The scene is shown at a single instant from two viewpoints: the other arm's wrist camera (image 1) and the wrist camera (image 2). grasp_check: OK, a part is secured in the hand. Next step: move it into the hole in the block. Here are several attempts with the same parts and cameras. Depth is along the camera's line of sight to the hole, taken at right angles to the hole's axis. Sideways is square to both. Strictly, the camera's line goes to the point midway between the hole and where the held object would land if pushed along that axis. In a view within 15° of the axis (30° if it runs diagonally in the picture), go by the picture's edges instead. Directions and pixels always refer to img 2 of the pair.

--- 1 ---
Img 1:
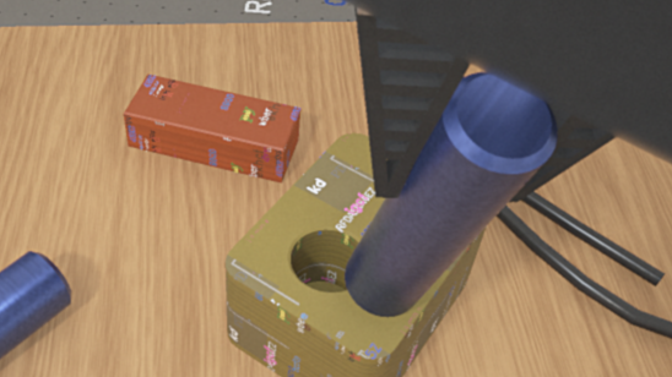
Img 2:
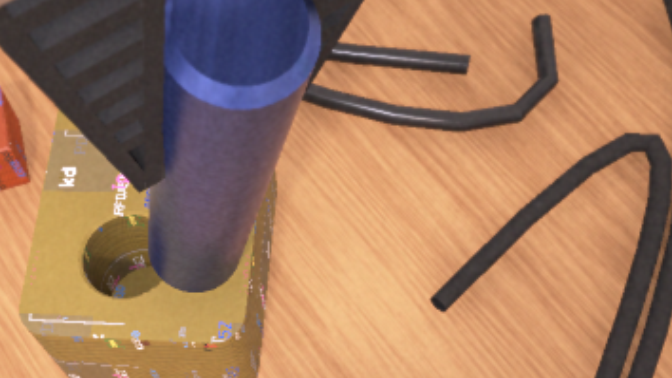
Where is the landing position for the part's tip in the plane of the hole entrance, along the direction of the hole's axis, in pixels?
(196, 256)
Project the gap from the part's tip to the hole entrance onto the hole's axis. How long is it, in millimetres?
3.1 mm

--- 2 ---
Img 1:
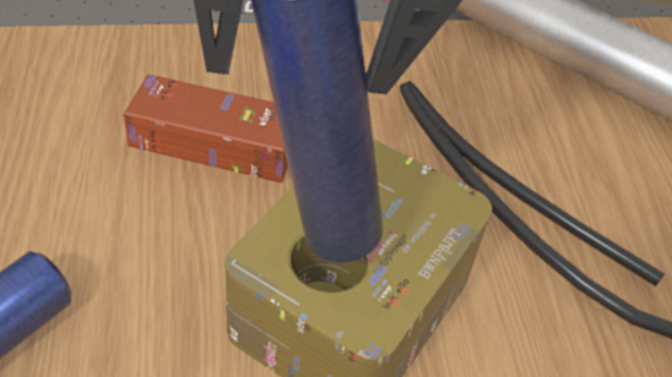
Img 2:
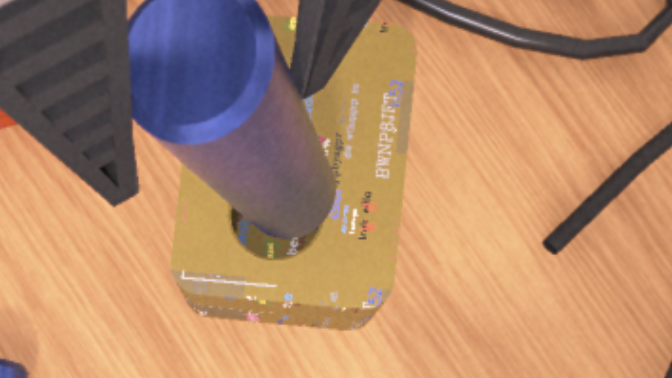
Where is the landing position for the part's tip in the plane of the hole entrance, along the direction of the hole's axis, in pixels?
(288, 207)
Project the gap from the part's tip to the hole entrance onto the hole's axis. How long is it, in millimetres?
11.8 mm

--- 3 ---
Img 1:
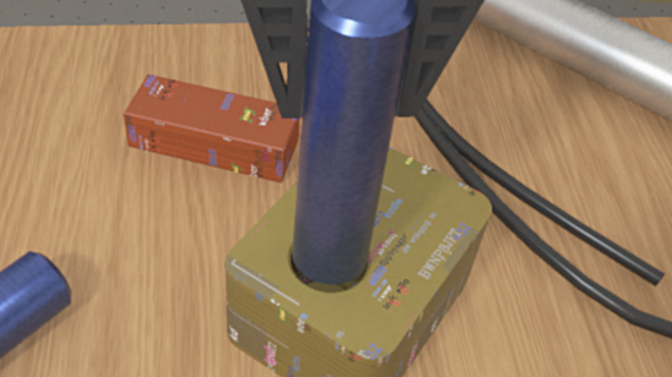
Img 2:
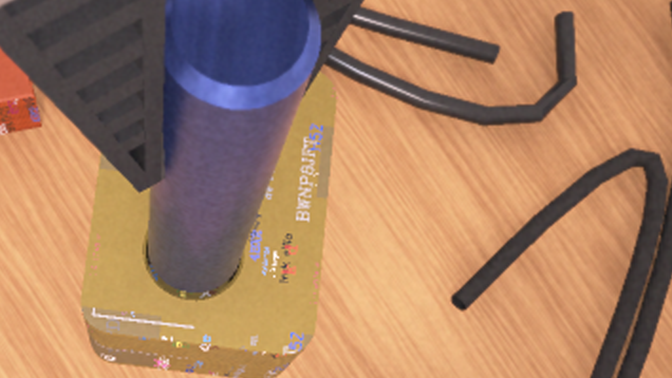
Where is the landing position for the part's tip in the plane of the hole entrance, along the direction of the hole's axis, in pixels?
(193, 250)
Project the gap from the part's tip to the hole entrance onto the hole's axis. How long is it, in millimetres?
0.5 mm

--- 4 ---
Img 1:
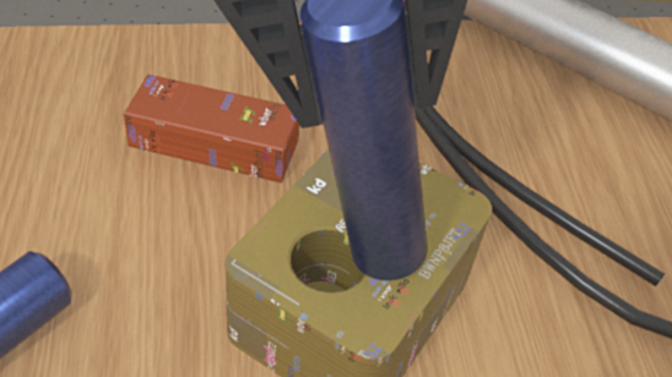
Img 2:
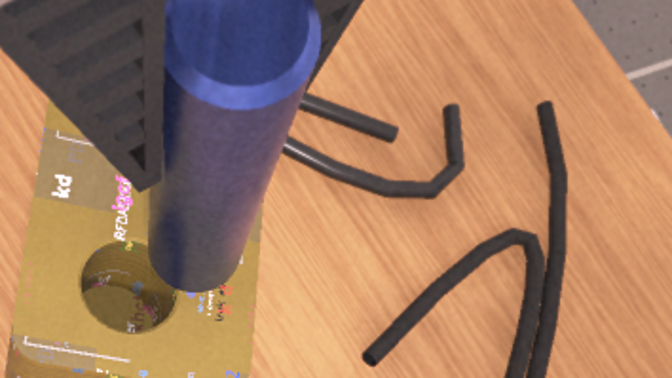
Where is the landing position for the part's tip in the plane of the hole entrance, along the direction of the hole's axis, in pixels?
(191, 253)
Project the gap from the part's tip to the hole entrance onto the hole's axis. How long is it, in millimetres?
2.1 mm
